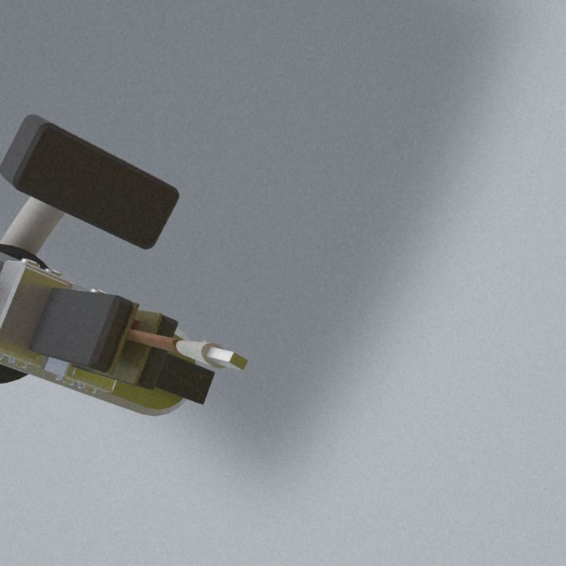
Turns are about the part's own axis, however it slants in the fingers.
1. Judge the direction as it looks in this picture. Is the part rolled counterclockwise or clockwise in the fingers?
clockwise

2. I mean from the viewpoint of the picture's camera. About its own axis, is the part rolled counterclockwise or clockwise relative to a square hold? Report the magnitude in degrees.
clockwise, 7 degrees
